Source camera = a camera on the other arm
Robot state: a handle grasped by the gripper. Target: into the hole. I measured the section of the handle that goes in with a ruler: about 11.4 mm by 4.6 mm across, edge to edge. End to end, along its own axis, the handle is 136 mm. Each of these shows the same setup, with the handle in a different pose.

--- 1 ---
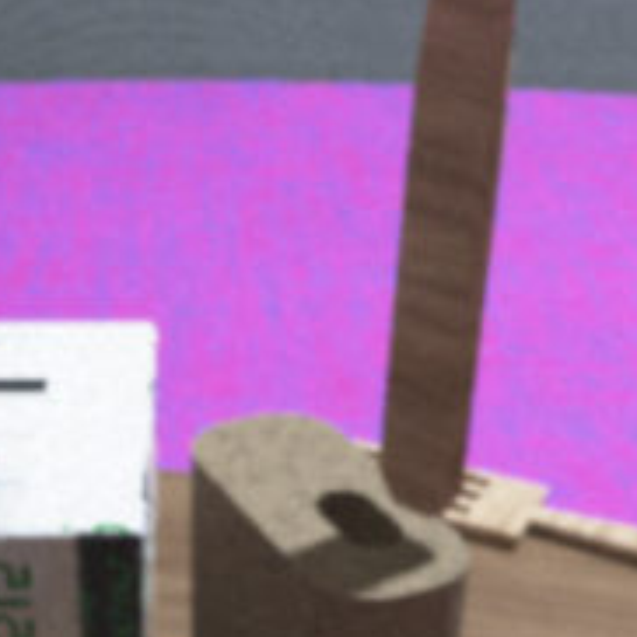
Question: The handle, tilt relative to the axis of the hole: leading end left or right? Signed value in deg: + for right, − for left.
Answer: -1

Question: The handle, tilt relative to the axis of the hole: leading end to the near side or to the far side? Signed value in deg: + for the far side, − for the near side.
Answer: 0

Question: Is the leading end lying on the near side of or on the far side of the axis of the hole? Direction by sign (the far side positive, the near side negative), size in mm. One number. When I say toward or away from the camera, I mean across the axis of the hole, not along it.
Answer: -3.4
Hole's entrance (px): [358, 518]
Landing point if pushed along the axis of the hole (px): [414, 536]
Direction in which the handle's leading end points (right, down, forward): [-0.10, 0.83, 0.55]

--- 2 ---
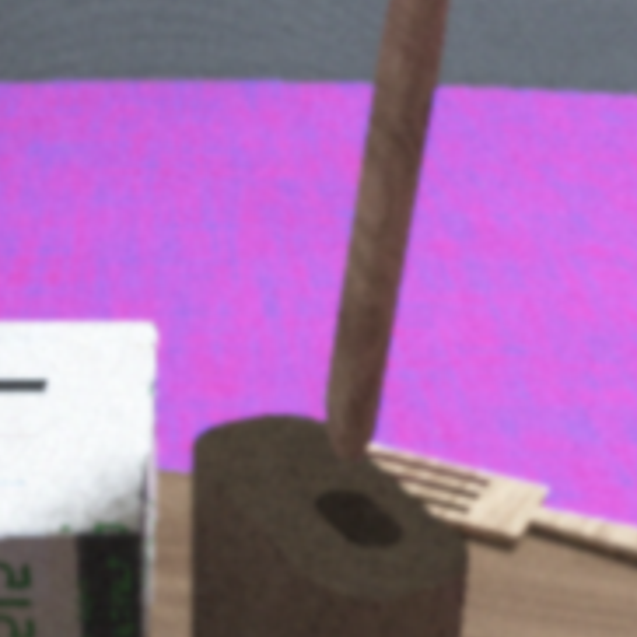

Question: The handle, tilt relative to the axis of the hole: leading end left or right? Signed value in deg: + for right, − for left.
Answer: -5

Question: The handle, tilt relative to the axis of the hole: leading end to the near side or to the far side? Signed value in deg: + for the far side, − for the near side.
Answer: 0

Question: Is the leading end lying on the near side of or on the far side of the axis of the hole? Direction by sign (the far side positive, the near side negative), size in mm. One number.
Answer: 3.5
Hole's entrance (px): [358, 518]
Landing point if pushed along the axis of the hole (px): [341, 502]
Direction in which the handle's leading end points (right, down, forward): [-0.17, 0.81, 0.56]

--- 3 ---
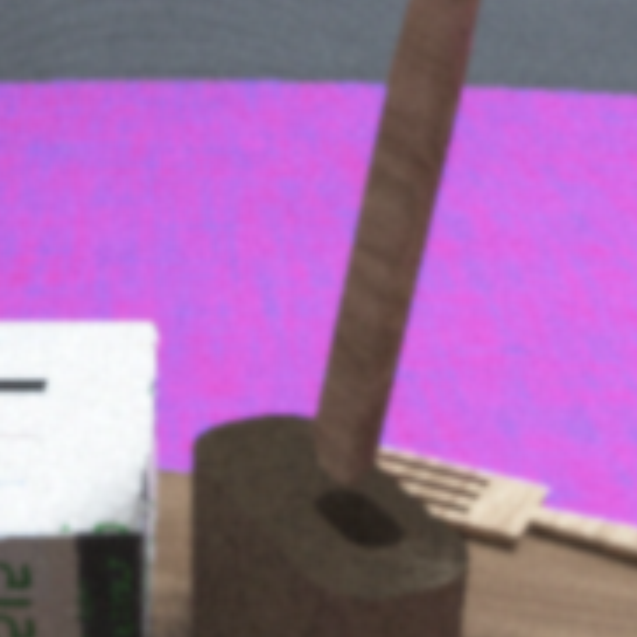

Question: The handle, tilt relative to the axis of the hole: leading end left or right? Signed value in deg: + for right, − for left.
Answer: -8

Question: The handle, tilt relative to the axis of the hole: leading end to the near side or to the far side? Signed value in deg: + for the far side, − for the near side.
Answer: -5

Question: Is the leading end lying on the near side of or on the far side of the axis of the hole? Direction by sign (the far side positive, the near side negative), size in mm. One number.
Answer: 4.5
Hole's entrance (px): [358, 518]
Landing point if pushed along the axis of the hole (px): [336, 498]
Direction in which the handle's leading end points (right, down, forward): [-0.22, 0.85, 0.48]
